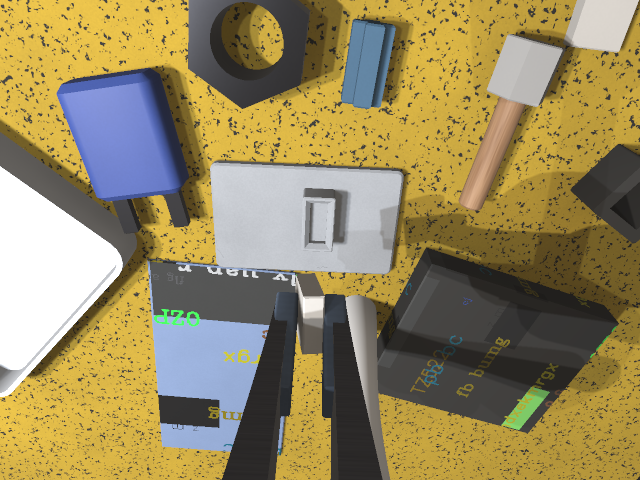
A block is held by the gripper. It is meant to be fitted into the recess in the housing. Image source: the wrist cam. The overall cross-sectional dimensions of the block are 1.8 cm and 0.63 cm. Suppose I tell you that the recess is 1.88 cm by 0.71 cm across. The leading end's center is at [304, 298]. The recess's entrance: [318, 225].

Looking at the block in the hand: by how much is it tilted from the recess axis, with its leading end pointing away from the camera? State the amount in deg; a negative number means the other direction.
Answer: 16
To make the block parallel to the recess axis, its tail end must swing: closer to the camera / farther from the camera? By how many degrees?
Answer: 16° farther
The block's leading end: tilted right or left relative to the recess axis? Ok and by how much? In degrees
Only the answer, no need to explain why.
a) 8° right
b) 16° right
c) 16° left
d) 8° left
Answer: d
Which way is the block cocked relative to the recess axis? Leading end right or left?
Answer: Left
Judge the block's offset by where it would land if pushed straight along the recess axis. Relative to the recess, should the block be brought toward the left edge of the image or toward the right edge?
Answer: It should be brought toward the right edge.
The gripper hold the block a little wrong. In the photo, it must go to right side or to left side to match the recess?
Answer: Right side
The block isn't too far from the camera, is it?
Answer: Yes, it is.
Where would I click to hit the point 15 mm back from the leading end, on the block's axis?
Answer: [310, 316]
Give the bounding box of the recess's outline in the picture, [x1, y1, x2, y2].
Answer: [308, 204, 327, 245]
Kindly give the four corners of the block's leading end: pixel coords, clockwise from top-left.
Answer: [297, 274], [313, 274], [311, 322], [296, 322]
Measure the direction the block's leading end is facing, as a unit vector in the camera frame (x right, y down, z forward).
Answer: [-0.14, -0.24, 0.96]
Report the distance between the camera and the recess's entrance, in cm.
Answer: 20.3 cm
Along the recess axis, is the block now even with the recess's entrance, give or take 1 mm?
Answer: No
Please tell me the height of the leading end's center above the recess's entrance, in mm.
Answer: 45.8
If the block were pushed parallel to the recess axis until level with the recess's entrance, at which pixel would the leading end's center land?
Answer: [308, 233]
